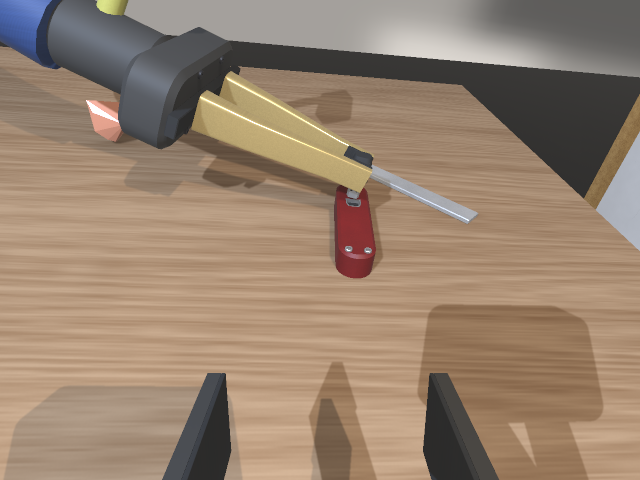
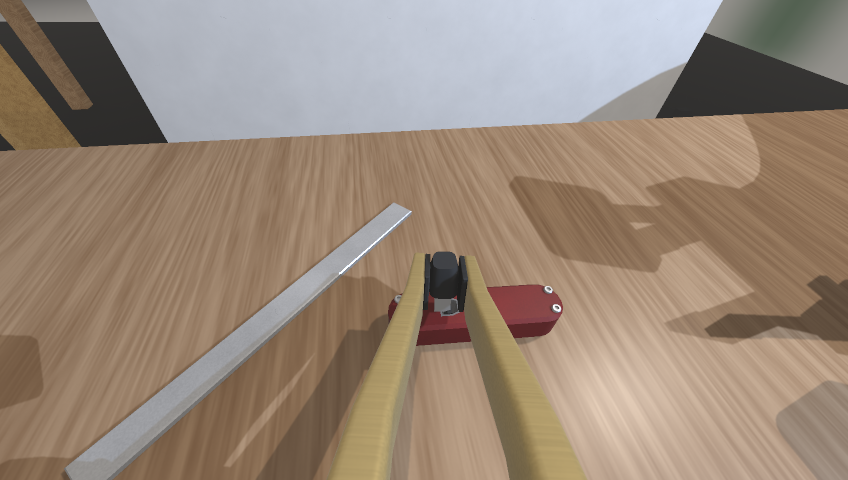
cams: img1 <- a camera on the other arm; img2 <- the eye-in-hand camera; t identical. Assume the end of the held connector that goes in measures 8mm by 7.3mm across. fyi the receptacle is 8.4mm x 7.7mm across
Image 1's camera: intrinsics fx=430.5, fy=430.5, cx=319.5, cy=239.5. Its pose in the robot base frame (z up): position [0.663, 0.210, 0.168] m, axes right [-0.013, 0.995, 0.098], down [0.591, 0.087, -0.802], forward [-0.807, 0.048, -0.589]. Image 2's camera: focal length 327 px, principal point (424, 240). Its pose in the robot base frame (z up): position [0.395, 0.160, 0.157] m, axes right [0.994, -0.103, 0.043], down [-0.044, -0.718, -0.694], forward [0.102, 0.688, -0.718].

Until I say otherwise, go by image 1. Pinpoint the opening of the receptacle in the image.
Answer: (353, 202)
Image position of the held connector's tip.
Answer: (352, 195)
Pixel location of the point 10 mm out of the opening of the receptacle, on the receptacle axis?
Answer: (355, 189)
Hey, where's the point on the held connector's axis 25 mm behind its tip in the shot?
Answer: (362, 160)
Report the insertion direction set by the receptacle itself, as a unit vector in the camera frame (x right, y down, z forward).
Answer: [-0.10, 0.80, 0.59]
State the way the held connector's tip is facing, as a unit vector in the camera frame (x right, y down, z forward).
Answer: [-0.19, 0.81, 0.55]
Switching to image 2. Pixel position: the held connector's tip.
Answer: (442, 304)
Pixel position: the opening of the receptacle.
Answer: (449, 306)
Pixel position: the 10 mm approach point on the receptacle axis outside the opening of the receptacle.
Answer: (451, 294)
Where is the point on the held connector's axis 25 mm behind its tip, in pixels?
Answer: (444, 267)
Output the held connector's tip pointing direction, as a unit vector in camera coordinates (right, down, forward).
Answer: [0.00, 0.76, 0.65]
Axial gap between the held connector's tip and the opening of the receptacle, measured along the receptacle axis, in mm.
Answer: 3.1 mm
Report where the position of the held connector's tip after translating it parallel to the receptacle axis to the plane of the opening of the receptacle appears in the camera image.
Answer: (441, 308)
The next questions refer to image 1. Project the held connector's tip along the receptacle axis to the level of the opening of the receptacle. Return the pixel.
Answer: (351, 199)
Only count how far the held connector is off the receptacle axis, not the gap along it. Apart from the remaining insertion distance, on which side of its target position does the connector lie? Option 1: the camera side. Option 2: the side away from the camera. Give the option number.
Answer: 2
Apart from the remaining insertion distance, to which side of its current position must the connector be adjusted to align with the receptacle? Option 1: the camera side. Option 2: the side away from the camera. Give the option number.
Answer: 1
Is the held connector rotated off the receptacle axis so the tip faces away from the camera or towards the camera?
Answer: towards
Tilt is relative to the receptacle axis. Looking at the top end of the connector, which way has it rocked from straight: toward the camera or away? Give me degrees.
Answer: Away from the camera, 3°
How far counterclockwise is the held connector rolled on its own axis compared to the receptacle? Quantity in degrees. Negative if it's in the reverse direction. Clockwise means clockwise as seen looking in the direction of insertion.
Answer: -8
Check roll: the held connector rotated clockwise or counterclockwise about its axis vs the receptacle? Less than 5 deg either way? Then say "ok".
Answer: clockwise
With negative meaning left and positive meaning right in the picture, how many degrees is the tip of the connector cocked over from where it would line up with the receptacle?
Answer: -5°
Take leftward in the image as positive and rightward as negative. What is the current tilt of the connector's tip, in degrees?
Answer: 5°
